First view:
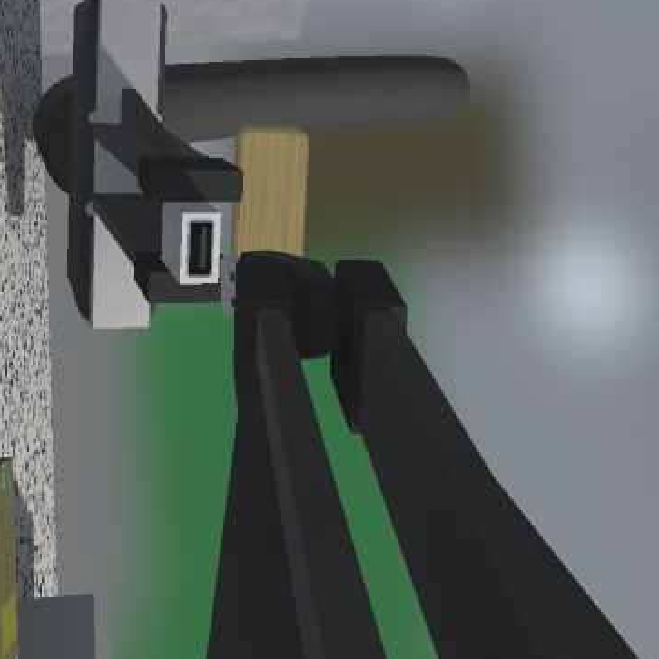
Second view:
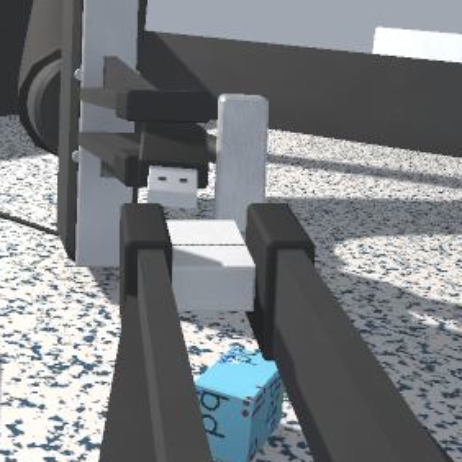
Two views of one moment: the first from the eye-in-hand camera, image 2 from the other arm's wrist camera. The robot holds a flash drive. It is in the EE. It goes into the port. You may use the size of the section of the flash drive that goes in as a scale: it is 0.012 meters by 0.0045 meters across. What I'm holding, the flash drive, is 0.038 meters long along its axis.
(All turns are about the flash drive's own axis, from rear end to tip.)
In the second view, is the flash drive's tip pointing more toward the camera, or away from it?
toward
